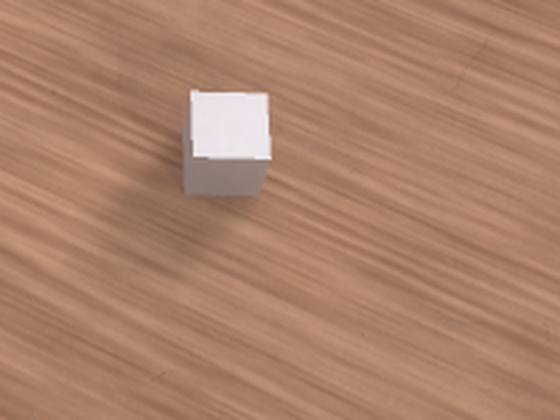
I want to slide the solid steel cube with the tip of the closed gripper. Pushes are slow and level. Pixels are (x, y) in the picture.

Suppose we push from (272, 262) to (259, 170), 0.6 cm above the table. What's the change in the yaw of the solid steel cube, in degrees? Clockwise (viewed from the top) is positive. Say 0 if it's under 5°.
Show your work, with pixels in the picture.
In the picture, it goes mostly up.
The center of mass is at (225, 144). Projected to the push's height, it's at (222, 153).
The push's line passes right of the center of mass.
Pushing up, right of the center of mass, turns it counterclockwise.
Answer: -25
